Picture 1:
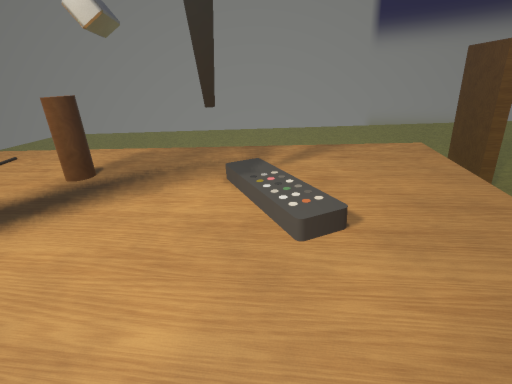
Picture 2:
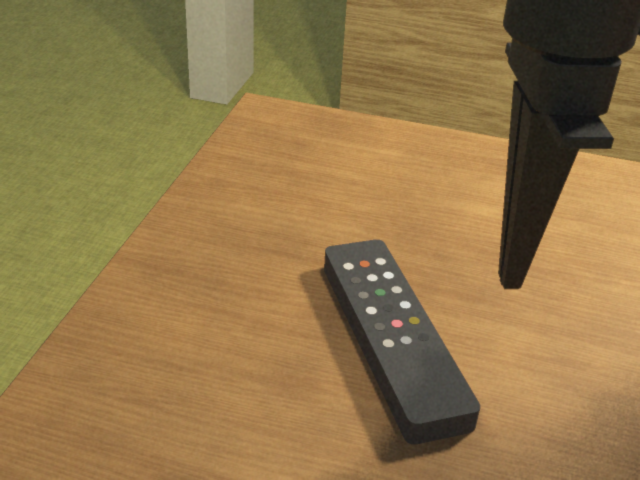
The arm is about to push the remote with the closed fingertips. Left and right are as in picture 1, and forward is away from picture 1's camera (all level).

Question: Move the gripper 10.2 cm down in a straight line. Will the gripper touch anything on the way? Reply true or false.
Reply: true
